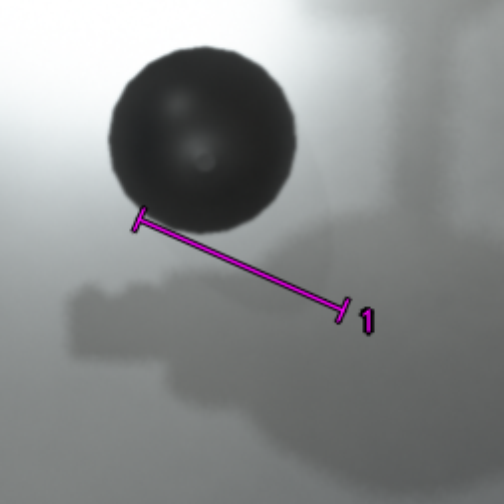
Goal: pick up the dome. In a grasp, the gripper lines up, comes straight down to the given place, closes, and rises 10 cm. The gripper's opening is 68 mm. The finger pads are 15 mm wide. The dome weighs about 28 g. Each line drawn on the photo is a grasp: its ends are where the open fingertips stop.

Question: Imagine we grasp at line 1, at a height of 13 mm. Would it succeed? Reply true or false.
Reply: false
